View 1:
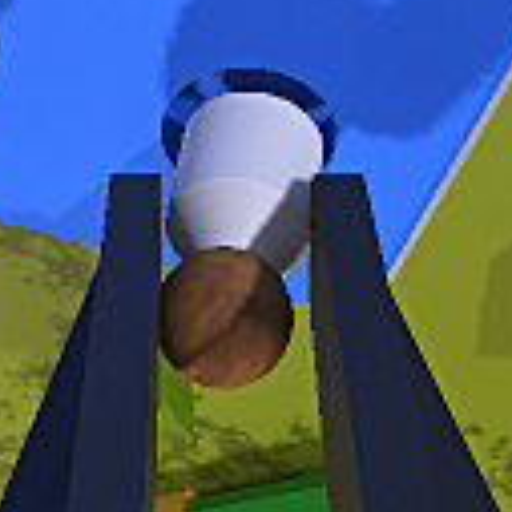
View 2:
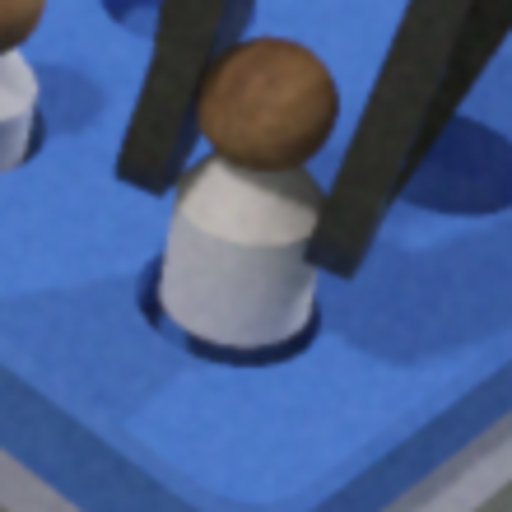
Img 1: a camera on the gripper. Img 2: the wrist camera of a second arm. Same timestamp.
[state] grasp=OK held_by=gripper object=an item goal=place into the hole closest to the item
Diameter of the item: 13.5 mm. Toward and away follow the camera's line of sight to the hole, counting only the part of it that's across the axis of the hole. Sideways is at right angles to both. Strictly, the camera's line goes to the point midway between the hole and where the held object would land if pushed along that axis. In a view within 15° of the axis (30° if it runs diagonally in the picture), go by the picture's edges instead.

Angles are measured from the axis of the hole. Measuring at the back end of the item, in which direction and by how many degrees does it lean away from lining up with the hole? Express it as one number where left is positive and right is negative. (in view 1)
+4.5°
